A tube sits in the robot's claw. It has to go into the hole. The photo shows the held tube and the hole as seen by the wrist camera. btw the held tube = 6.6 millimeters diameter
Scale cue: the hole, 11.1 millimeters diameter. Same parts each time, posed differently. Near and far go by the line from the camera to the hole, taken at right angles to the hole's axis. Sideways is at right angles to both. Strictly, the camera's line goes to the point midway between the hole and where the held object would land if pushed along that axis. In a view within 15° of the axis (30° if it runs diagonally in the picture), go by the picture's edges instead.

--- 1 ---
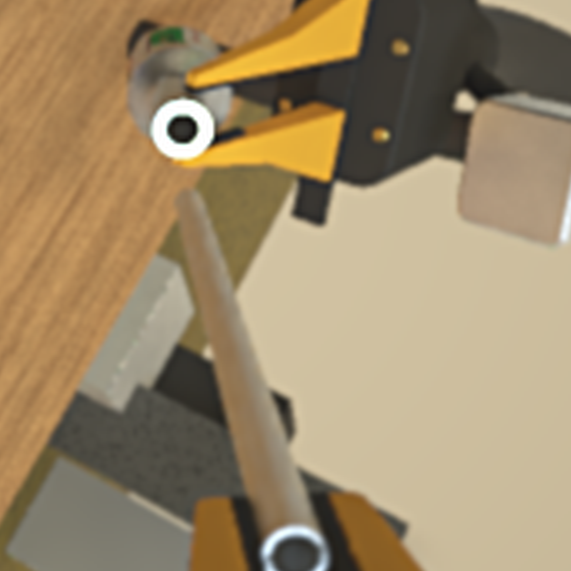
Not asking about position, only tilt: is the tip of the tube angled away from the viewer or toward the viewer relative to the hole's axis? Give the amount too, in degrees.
away, 4.0°

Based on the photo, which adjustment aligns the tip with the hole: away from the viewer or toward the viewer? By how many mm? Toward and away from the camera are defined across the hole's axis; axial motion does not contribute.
away, 3.0 mm

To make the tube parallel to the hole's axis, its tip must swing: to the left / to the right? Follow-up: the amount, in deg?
right, 3.1°
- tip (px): [188, 202]
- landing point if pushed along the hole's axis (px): [179, 119]
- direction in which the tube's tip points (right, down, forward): [0.01, -0.21, 0.98]

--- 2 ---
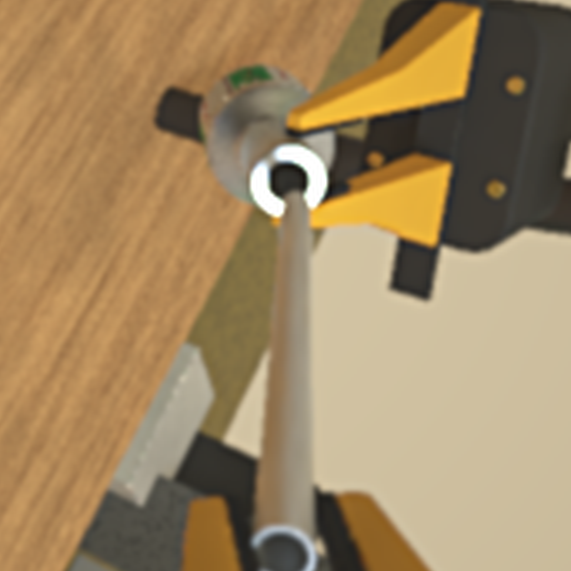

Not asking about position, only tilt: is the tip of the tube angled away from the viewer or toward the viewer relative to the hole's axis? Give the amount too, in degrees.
away, 4.1°

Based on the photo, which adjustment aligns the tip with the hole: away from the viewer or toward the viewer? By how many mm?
toward, 2.9 mm

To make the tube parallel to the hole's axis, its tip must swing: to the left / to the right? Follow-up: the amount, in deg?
left, 7.5°
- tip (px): [296, 205]
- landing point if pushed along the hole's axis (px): [290, 193]
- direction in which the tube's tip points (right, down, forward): [0.20, -0.21, 0.96]

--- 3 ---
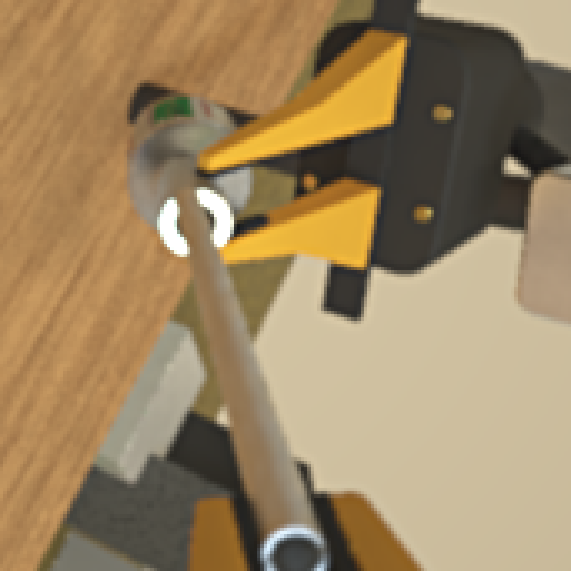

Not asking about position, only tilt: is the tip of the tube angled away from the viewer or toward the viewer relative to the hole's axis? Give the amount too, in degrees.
away, 0.8°

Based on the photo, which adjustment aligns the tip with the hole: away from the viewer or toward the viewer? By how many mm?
away, 9.0 mm

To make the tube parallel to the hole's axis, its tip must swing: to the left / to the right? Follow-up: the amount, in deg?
right, 2.5°
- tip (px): [188, 202]
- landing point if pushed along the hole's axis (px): [186, 189]
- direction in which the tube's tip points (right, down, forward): [0.01, -0.21, 0.98]
